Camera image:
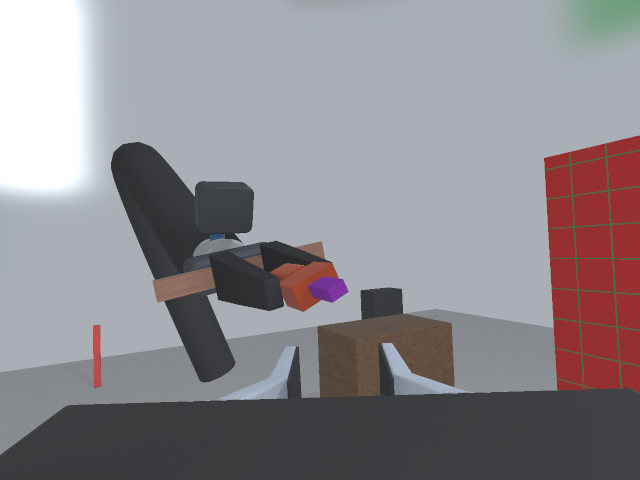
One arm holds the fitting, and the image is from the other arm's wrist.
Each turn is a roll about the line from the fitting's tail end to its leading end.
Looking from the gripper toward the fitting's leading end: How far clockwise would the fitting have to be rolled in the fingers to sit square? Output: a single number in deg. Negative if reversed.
-15
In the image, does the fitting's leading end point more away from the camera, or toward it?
Toward
